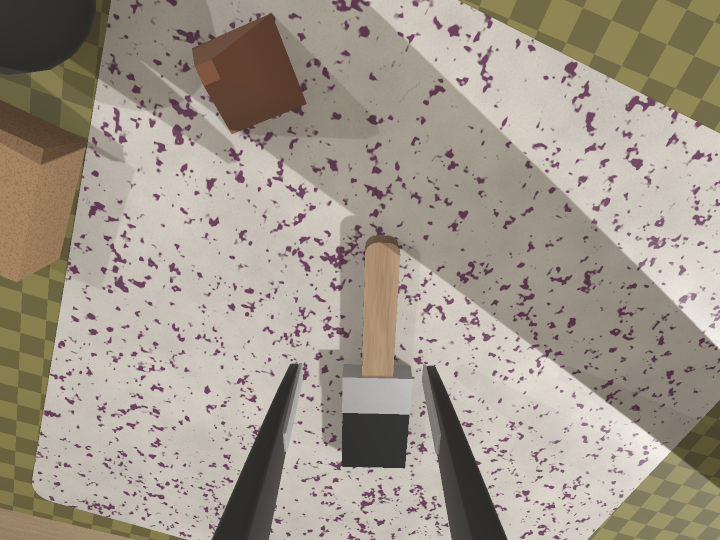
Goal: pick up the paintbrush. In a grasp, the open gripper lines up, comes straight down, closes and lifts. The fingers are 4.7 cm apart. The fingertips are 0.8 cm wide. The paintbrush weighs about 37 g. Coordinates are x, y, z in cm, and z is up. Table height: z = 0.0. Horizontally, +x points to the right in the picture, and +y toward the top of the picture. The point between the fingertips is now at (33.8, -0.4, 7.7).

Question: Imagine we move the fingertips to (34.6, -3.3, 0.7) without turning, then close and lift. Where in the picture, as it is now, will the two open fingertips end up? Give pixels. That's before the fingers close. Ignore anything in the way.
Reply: (337, 339) and (419, 340)

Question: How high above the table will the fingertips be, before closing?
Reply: 0.7 cm

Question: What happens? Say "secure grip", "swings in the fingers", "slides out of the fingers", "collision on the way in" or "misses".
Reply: secure grip

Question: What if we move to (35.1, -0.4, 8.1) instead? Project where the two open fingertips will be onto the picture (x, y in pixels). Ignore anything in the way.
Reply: (335, 377) and (457, 379)

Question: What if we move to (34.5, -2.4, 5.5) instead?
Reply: (327, 377) and (430, 378)

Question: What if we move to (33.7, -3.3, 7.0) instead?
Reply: (307, 415) and (415, 416)

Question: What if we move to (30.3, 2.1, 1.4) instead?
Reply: (247, 254) and (340, 255)

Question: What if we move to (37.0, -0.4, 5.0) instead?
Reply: (381, 334) and (486, 336)

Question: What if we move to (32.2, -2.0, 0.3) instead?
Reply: (294, 313) and (377, 314)

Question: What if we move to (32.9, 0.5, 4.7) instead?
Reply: (290, 312) and (394, 314)

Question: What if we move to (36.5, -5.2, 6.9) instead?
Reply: (370, 447) and (473, 448)
